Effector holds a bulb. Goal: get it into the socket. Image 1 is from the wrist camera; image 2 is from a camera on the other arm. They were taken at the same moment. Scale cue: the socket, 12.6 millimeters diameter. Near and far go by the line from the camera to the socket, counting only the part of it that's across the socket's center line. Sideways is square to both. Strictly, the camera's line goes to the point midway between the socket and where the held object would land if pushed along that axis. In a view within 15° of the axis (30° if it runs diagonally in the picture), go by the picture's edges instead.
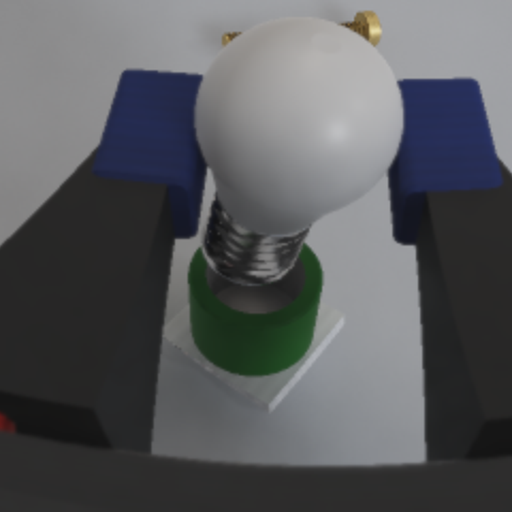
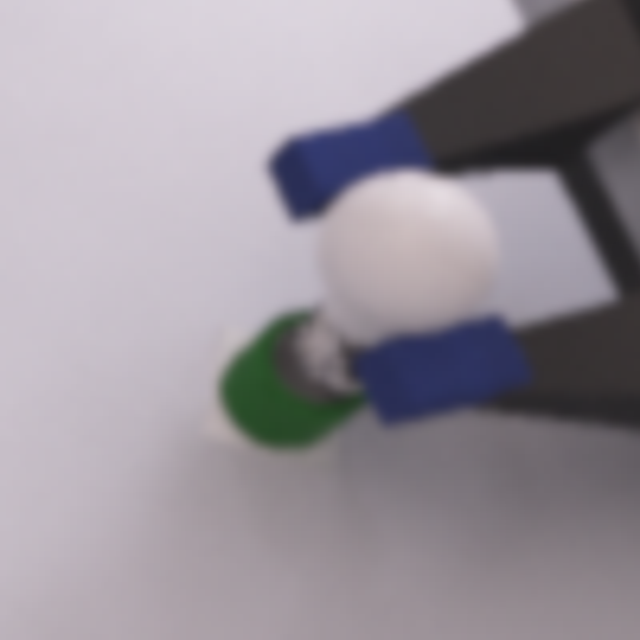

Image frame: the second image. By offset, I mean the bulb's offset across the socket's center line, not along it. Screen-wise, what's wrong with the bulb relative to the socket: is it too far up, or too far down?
It's too far down on the screen.
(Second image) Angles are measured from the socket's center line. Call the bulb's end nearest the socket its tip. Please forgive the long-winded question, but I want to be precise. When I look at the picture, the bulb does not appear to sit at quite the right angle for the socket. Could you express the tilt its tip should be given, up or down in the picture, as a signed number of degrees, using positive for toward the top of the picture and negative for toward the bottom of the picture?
+9°
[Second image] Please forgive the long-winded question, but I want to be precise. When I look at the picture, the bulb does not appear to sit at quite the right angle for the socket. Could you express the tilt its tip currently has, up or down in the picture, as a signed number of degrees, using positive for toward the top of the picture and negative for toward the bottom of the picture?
-9°
